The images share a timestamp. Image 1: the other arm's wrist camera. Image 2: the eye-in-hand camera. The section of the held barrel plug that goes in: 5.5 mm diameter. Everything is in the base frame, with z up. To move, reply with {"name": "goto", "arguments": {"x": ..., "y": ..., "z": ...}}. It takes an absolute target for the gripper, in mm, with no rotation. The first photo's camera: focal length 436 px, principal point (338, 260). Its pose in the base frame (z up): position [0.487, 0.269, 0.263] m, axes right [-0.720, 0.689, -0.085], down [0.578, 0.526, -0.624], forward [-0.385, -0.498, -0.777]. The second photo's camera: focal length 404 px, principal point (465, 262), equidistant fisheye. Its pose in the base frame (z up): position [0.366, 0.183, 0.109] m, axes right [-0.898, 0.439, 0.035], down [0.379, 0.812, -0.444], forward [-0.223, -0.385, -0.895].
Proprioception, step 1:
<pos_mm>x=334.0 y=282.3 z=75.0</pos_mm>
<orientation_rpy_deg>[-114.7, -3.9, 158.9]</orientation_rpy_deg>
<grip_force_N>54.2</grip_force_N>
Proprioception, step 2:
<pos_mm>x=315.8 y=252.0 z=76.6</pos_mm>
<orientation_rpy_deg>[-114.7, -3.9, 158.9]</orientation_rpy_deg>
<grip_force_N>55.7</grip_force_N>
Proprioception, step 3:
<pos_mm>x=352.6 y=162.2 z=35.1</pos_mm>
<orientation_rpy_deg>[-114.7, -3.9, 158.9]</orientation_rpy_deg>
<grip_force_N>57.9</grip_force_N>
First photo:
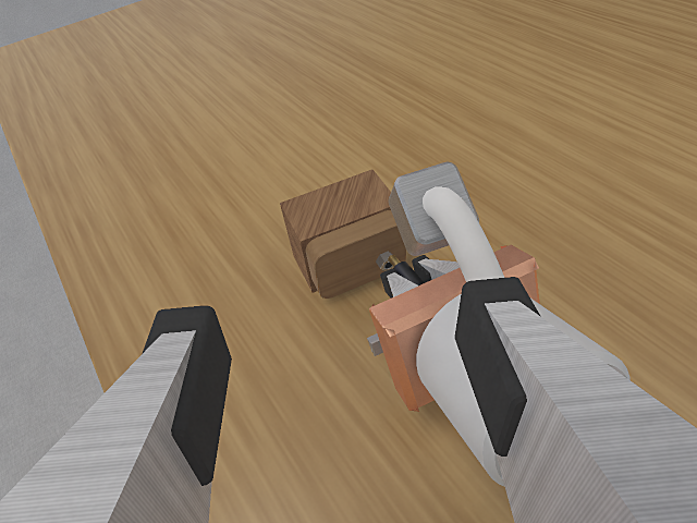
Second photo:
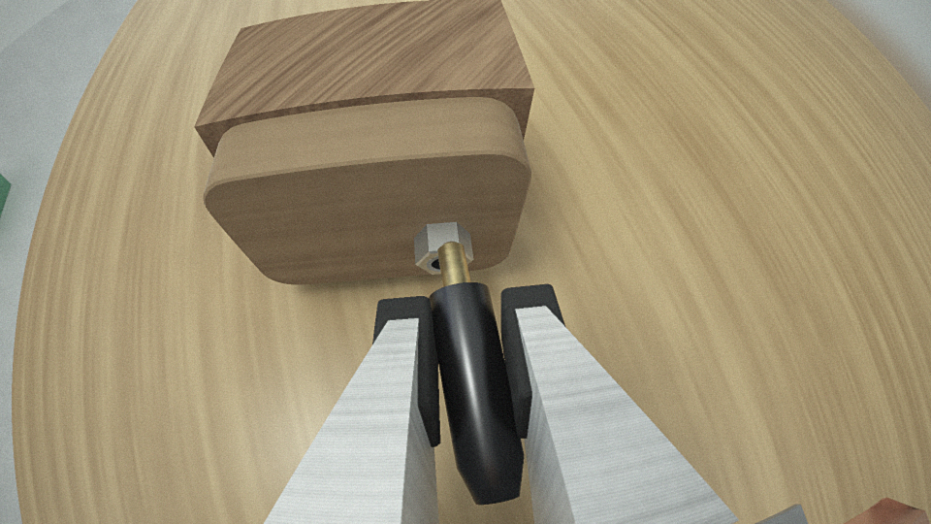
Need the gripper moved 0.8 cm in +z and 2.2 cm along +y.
{"name": "goto", "arguments": {"x": 352.6, "y": 184.2, "z": 43.1}}

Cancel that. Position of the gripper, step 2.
x=315.8 y=252.0 z=76.6
